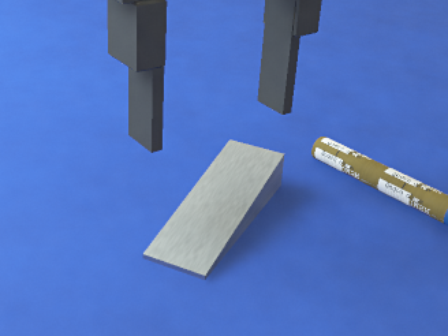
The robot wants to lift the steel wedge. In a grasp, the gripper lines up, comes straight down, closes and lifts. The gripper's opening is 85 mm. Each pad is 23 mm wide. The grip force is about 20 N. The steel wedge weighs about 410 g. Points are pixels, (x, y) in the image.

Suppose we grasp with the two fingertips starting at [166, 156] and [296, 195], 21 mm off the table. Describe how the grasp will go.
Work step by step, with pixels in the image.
Way in: clear.
Between the pads: nothing. They close 2 mm short of it.
Answer: The fingers miss it, and close on air.
